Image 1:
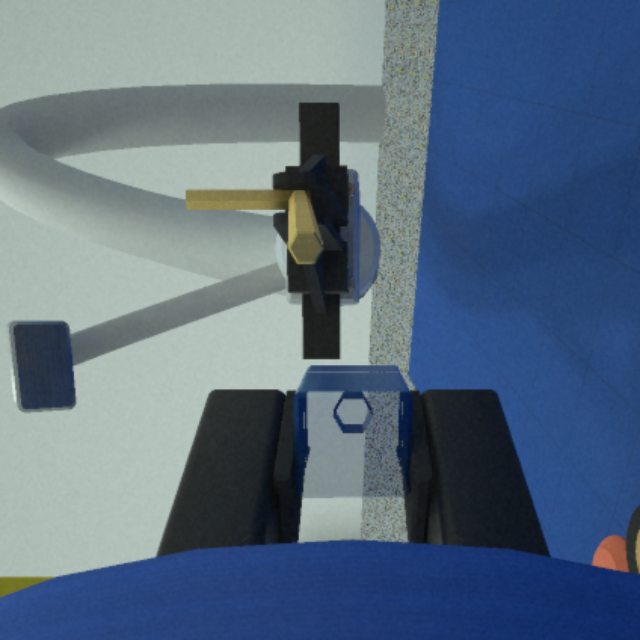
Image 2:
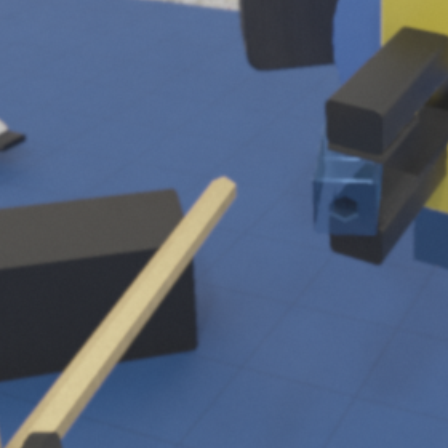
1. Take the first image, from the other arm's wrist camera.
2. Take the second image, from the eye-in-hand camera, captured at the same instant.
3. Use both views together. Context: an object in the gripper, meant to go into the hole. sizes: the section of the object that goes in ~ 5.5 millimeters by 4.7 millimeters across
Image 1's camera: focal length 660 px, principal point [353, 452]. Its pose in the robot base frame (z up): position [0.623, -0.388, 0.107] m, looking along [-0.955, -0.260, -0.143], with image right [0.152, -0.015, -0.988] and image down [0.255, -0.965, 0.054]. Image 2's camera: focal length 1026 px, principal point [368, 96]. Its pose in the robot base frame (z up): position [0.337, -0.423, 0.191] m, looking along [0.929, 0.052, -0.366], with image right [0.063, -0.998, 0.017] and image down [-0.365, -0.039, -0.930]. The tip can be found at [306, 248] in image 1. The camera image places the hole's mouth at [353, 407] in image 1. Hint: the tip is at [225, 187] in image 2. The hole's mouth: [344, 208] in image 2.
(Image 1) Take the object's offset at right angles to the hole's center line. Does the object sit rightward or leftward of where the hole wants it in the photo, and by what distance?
Leftward, 7.0 mm
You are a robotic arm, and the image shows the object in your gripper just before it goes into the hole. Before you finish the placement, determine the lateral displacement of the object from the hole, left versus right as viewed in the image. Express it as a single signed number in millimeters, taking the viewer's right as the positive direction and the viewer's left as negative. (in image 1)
-7.0 mm
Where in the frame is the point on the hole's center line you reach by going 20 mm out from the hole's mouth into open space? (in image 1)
[352, 386]
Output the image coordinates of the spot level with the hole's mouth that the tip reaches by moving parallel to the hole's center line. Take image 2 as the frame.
[228, 176]
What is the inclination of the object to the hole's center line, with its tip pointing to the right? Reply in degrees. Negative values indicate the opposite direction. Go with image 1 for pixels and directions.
4.8
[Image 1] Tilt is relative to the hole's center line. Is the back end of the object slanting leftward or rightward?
It slants leftward.
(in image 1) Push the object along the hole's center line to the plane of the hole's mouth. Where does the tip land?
[304, 246]
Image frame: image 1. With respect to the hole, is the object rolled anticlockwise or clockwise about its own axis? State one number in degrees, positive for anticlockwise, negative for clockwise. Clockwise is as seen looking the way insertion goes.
0.0
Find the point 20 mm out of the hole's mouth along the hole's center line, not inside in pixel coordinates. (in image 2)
[335, 271]
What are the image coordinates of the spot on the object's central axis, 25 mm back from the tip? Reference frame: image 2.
[173, 256]
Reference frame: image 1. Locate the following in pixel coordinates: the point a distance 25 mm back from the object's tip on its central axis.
[303, 227]
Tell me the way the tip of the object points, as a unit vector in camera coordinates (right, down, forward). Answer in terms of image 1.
[0.09, 0.43, -0.90]
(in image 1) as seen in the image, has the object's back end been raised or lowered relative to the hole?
it's been raised.
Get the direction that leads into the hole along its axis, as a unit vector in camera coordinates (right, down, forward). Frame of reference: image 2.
[0.06, -0.50, 0.86]
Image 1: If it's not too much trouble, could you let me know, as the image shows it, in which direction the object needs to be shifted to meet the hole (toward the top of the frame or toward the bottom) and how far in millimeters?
Toward the bottom of the frame, 23.5 mm
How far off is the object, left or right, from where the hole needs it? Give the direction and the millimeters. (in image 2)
24.5 mm left
